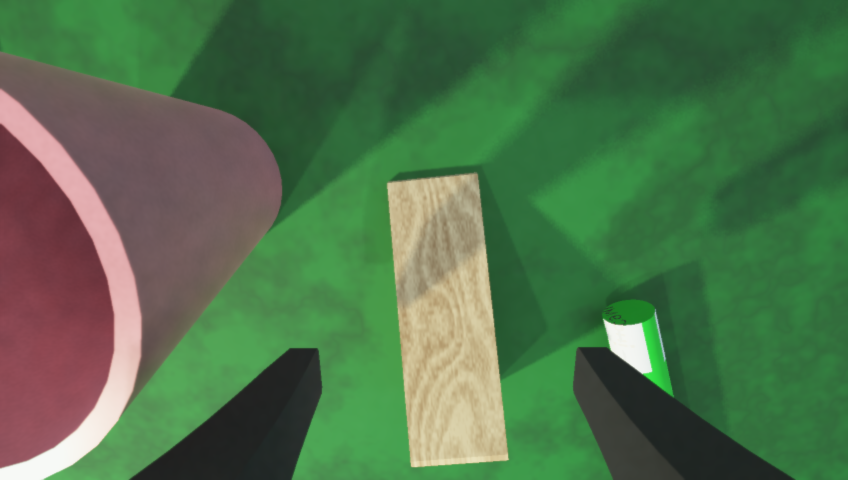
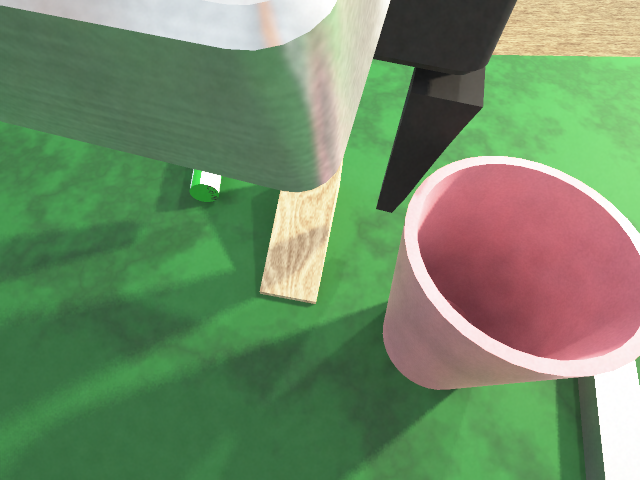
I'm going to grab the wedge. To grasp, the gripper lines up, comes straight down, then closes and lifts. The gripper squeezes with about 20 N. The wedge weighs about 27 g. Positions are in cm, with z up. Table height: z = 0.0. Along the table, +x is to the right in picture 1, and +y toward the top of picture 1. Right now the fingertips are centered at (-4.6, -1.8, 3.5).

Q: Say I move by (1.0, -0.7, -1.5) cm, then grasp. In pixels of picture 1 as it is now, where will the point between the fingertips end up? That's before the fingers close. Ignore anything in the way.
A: (477, 361)

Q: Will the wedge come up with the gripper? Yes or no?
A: Yes

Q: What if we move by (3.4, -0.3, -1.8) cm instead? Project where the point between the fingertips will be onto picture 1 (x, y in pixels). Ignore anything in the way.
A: (553, 344)

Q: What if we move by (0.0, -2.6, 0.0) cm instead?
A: (445, 446)

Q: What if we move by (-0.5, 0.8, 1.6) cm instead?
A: (427, 375)
